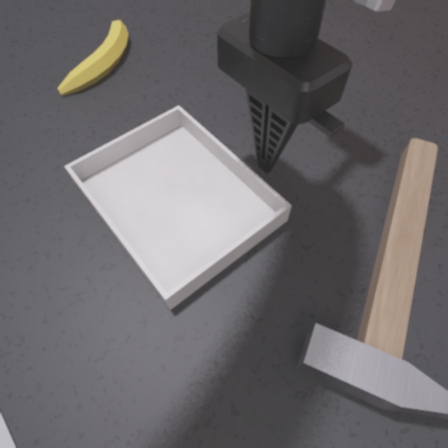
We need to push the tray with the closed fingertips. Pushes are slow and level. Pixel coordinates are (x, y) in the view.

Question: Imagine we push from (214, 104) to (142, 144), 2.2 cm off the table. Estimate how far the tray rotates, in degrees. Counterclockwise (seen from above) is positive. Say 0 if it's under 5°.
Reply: 24
